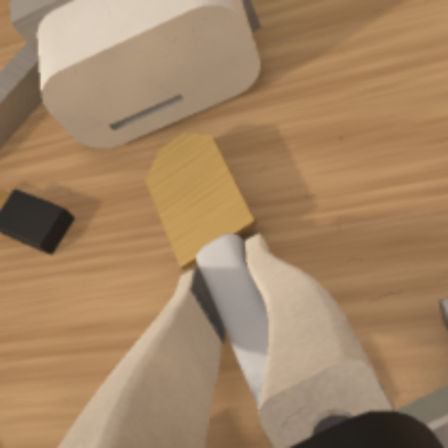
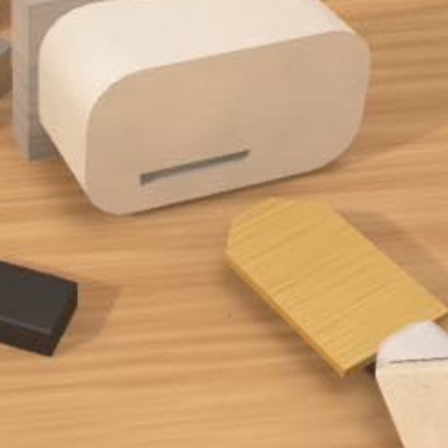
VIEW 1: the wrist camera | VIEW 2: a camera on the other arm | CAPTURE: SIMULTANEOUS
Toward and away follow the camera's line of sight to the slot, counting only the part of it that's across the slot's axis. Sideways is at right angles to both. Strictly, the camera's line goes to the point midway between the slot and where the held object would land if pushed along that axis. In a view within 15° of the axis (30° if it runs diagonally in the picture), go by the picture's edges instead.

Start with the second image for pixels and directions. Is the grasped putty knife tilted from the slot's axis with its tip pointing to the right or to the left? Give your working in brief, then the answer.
Tip at x=251, y=208
30 mm back along its center line: x=347, y=297
If it were straight, that would be at x=326, y=302
The difference has a component of 19.8 px to the right
At about 5.15 px/mm, that's 19.8 / 5.15 = 3.8 mm
Its rear end leans asin(3.8 / 30) = 7° that way, so its tip points to the left
Final answer: Left
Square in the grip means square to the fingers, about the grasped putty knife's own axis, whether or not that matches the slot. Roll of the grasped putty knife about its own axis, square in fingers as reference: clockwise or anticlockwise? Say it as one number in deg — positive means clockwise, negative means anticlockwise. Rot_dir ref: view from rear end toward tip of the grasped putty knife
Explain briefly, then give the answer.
Across its tip, its midline runs from x=233, y=217 to x=269, y=199
Square in the fingers, that would run from x=233, y=216 to x=269, y=201
So it's rolled about 6° anticlockwise
Final answer: -6
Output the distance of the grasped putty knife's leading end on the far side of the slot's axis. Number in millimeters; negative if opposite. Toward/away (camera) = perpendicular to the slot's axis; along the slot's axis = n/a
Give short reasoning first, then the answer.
The second image: tip at x=251, y=208, slot at x=195, y=167
The first image: tip at x=172, y=142, slot at x=146, y=113
Let g be the gap along the axis, d the offset away from the second image's camera, and s the offset to the right in the second image
s ≈ 3.9 mm
In the second image it looks 14.0 mm out along the axis: 0.72 g + 0.69 d - 0.01 s = 14.0
In the first image it looks 6.5 mm across the axis (right is positive): 0.8 d + 0.6 s = 6.5
Solving: g = 14.5 mm, d = 5.2 mm
Final answer: 5.2
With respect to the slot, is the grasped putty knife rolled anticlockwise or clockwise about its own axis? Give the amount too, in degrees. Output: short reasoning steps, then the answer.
Across its tip, its midline runs from x=233, y=217 to x=269, y=199
Matched to the slot, that would run from x=233, y=216 to x=269, y=201
So it's rolled about 6° anticlockwise
Final answer: Anticlockwise, 6°
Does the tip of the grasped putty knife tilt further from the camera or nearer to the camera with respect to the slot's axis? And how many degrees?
Nearer, 7°
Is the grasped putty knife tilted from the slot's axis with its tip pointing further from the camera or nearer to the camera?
Nearer
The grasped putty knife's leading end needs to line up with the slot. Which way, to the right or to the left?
Left
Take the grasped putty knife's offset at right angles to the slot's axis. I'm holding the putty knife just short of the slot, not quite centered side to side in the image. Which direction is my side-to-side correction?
Leftward.
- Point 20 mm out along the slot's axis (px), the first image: x=154, y=158
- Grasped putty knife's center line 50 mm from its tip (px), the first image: x=225, y=262
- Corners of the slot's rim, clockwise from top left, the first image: x=108, y=125, x=180, y=94, x=184, y=100, x=113, y=131
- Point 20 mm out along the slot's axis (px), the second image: x=238, y=223
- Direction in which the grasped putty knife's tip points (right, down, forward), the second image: [-0.47, -0.49, 0.73]
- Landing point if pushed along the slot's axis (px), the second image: x=219, y=169
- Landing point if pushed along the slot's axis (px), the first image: x=165, y=110
